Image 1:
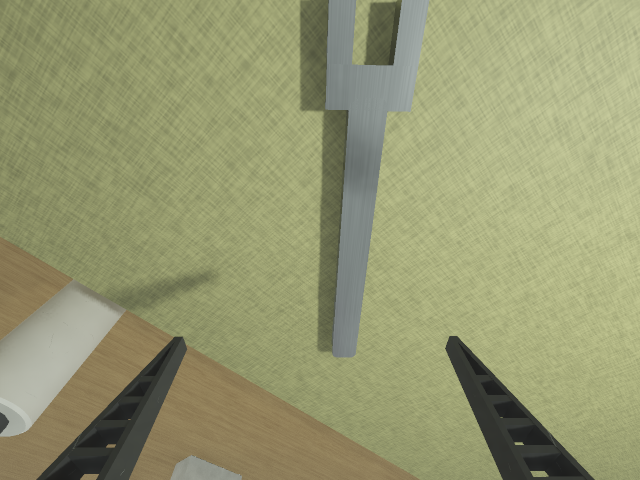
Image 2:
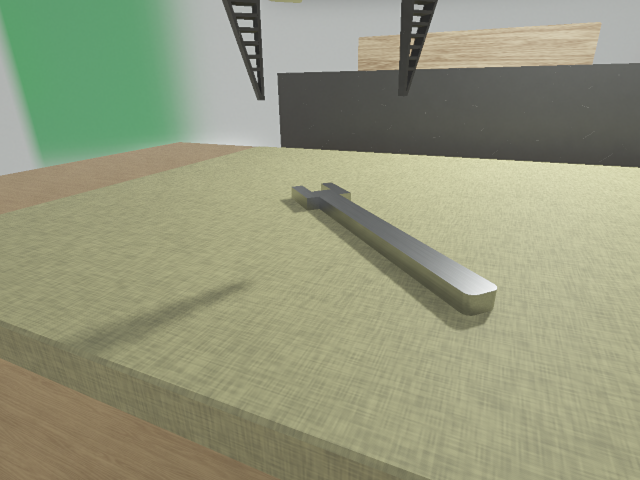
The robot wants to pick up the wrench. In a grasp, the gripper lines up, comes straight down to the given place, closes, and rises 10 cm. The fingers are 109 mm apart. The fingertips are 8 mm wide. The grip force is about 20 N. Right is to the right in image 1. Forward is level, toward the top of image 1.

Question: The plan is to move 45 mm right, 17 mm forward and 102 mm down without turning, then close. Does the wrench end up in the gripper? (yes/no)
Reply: yes

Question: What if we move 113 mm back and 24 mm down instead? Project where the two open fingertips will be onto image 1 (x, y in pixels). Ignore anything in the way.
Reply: (238, 426) and (396, 425)

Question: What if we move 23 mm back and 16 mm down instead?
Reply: (208, 348) and (424, 348)

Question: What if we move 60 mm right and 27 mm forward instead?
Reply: (331, 291) and (624, 291)

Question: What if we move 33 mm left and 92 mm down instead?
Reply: (190, 234) and (347, 235)
